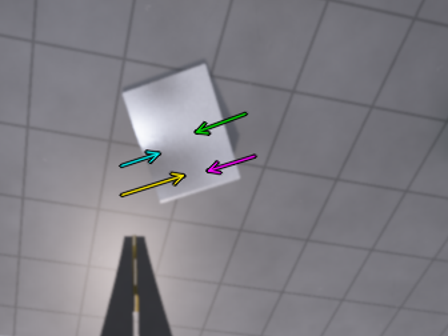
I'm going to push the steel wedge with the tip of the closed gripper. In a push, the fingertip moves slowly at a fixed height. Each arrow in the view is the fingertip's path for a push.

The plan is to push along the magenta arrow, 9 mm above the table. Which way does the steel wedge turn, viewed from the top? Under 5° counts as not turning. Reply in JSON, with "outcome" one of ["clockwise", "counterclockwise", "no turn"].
{"outcome": "clockwise"}

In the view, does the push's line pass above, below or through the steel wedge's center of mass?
Below it

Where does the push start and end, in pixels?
From (254, 156) to (208, 170)
